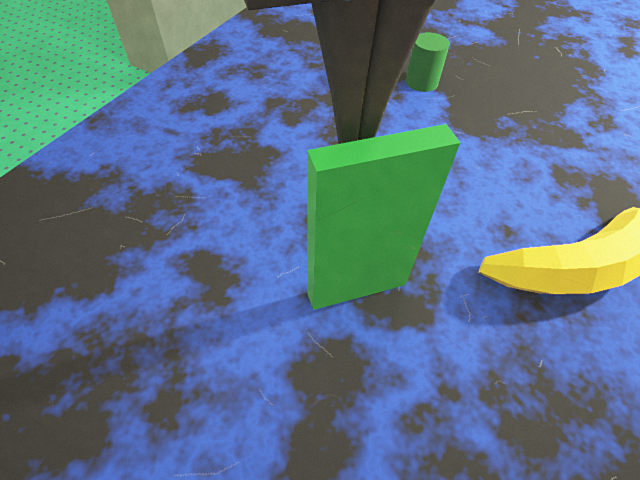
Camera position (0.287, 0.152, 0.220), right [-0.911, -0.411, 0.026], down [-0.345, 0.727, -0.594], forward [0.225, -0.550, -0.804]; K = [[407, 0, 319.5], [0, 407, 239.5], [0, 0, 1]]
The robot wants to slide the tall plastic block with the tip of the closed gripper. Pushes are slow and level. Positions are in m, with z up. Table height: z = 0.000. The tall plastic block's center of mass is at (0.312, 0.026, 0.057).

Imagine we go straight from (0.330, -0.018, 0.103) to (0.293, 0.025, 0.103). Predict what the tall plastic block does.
It starts to tip over.
